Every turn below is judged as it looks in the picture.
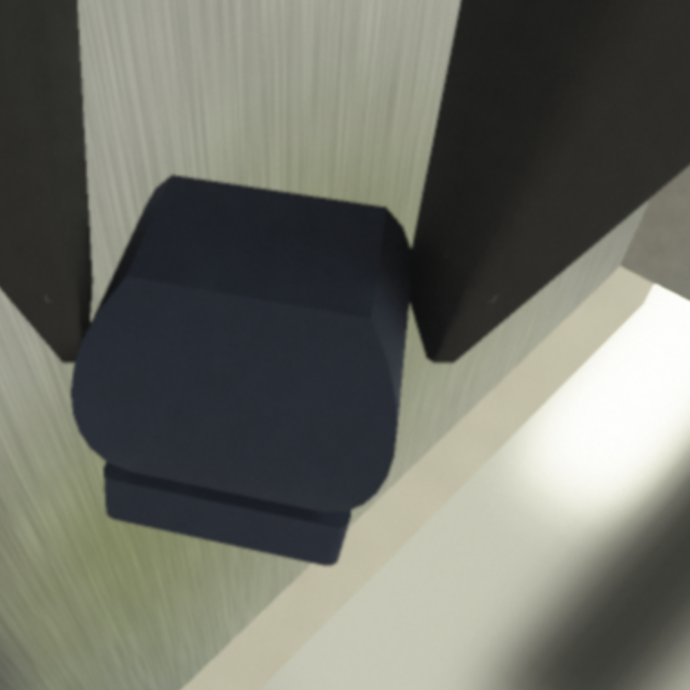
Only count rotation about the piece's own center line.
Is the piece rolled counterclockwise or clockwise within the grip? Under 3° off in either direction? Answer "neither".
clockwise
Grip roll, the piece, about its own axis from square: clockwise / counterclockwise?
clockwise
